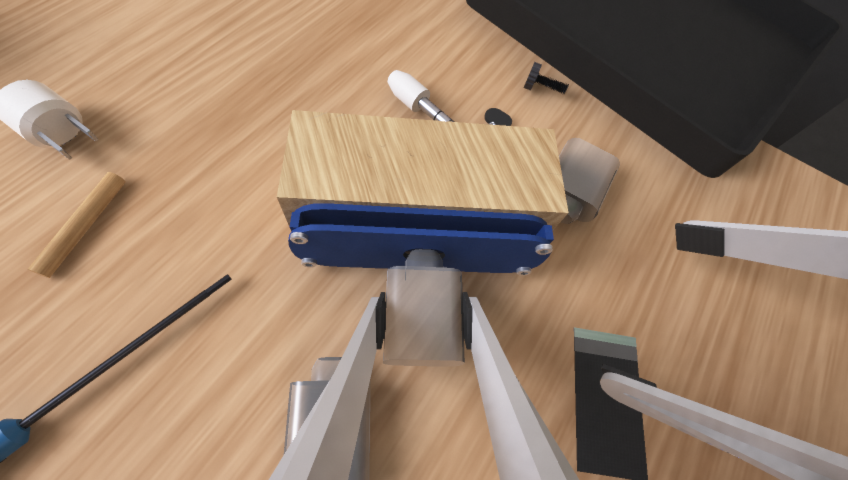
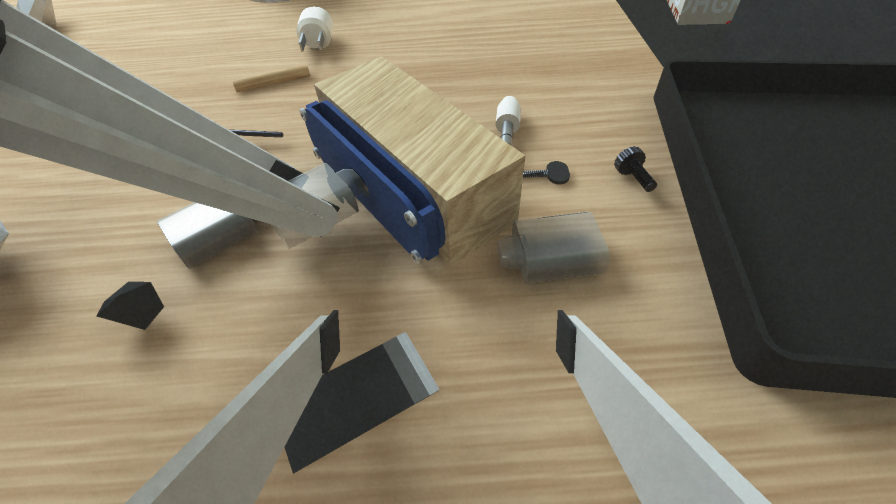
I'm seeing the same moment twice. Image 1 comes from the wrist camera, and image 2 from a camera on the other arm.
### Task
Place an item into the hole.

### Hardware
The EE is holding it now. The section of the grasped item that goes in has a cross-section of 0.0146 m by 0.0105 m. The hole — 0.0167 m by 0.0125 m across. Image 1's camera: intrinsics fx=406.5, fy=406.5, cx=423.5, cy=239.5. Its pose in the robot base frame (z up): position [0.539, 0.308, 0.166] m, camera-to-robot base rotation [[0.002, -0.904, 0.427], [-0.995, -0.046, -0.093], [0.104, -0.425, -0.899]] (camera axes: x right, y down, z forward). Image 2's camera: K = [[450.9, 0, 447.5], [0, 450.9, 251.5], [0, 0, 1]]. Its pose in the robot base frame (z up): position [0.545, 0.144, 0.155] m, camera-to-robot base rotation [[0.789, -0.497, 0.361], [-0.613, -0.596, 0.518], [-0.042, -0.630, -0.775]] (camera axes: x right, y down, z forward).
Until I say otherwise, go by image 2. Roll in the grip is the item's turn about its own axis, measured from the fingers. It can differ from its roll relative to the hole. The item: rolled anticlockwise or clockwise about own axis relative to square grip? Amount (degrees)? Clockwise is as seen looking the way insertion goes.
Clockwise, 5.8°
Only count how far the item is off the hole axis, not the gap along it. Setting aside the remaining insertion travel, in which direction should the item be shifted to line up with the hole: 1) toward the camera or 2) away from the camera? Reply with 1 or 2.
2
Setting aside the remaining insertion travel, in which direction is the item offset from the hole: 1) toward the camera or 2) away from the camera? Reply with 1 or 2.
1
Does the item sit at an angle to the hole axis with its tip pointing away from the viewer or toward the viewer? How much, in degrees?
Toward, 0.6°
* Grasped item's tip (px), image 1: (424, 253)
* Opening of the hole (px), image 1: (424, 255)
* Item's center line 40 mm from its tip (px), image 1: (423, 358)
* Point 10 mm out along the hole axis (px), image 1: (424, 279)
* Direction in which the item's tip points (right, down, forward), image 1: [0.01, -0.91, 0.42]
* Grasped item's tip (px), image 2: (357, 178)
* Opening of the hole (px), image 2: (359, 182)
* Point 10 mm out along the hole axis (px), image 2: (339, 192)
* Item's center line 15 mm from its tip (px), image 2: (328, 194)
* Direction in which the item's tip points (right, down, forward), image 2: [0.79, -0.50, 0.35]
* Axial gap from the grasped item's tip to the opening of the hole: 0.2 mm
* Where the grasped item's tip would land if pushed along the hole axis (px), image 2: (358, 178)
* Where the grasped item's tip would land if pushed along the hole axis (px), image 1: (424, 252)
